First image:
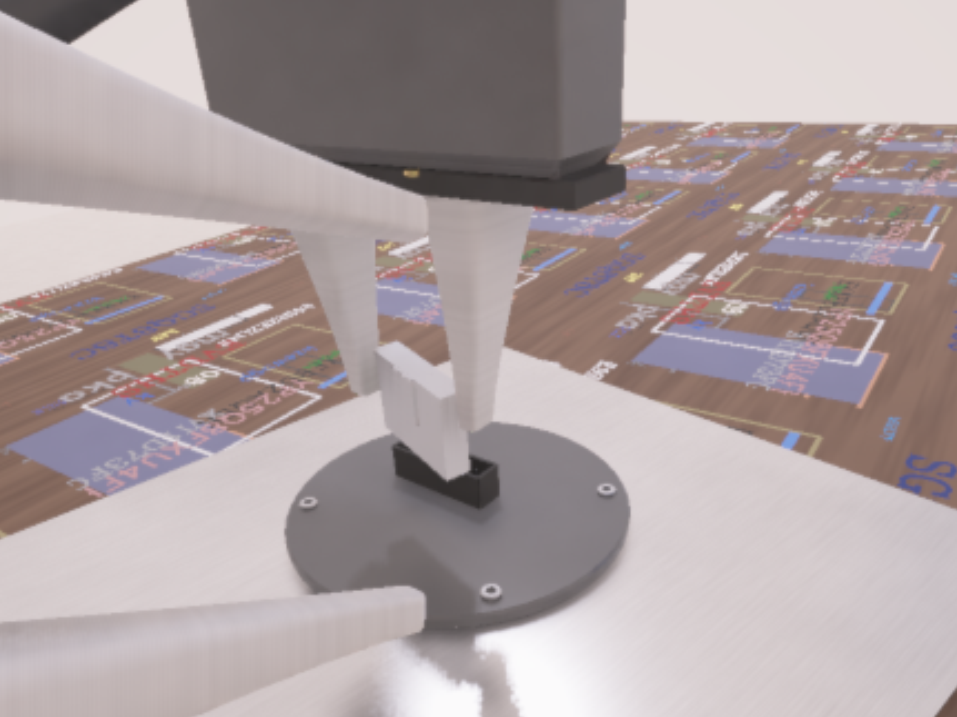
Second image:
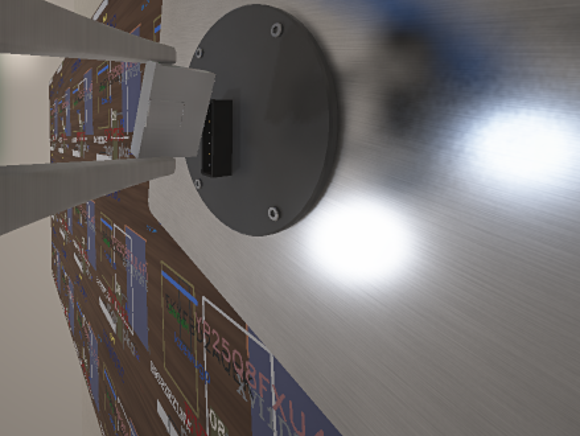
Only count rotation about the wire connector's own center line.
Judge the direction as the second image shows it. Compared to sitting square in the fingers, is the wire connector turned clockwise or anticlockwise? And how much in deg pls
clockwise, 17°
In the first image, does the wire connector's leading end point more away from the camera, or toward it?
away
